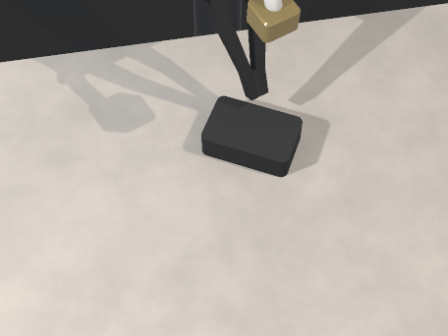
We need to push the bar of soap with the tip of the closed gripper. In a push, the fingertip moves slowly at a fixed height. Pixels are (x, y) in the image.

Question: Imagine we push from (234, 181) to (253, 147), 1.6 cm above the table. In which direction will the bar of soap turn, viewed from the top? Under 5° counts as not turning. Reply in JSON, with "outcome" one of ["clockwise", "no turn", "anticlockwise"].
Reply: {"outcome": "anticlockwise"}
